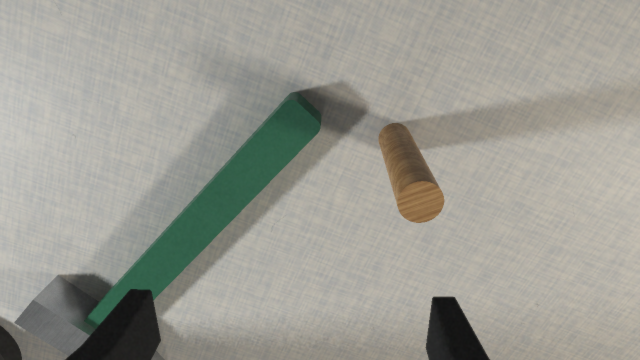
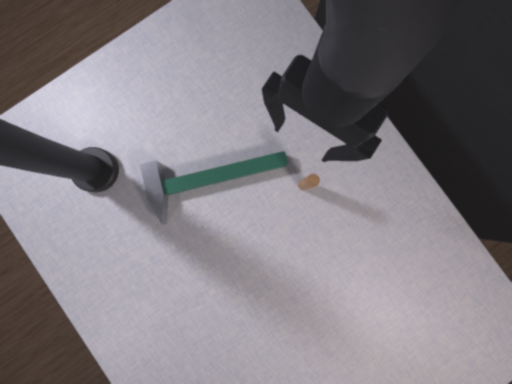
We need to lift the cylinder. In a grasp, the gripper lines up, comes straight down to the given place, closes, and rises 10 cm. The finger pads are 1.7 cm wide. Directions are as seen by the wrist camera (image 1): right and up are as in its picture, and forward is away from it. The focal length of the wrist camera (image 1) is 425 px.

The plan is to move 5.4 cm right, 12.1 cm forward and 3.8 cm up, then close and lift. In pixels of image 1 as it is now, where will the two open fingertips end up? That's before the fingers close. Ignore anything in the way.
(343, 173) and (472, 175)

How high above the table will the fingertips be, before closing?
7.3 cm

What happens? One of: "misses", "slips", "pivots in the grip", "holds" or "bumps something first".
holds

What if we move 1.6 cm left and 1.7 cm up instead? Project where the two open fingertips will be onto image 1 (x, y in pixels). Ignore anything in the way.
(93, 250) and (364, 256)

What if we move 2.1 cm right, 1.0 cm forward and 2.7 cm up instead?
(246, 208) and (496, 212)
